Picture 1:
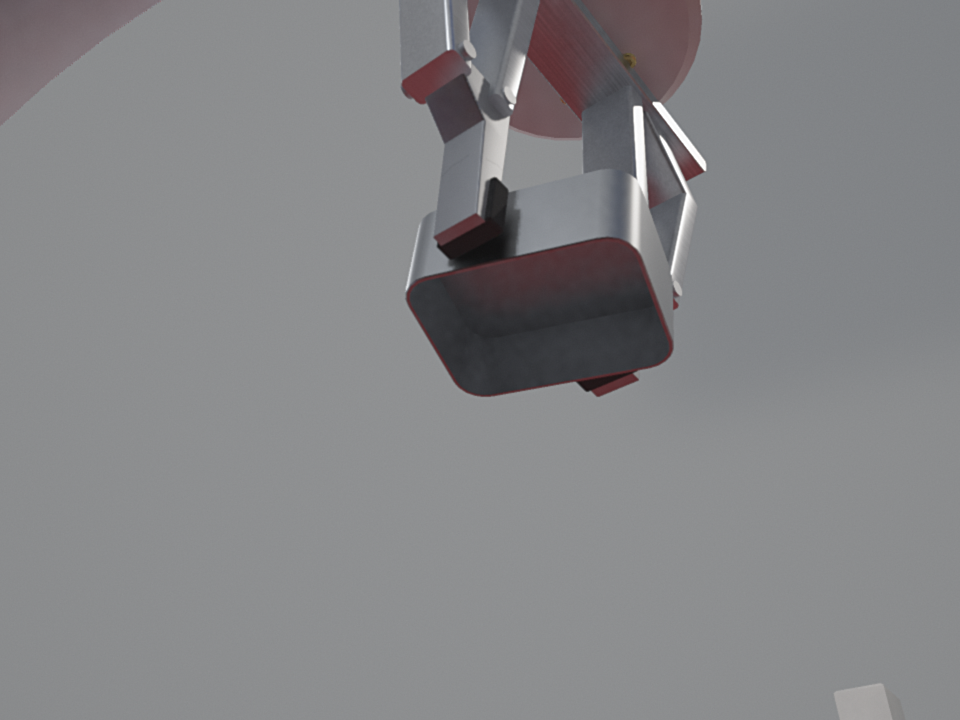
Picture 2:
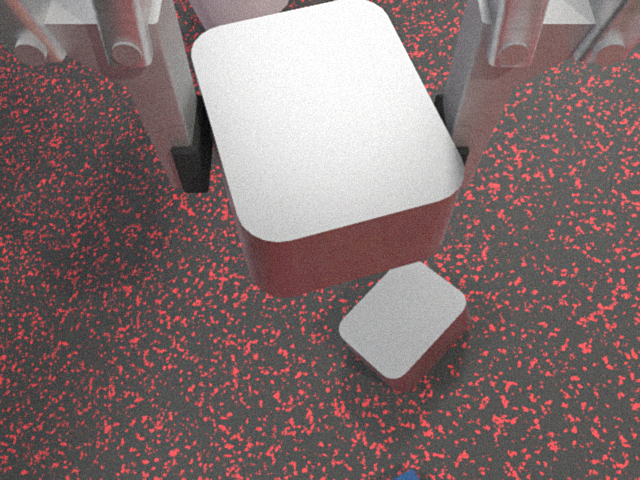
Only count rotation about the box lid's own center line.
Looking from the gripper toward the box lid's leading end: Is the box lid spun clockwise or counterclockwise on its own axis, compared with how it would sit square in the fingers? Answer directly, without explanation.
counterclockwise

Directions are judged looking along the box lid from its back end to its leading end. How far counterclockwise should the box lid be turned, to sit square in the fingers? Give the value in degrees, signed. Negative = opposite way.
-17.2

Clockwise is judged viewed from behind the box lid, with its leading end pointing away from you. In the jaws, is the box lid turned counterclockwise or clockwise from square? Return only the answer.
counterclockwise

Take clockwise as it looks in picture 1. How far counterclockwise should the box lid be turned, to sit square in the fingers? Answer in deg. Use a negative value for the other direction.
+17.2
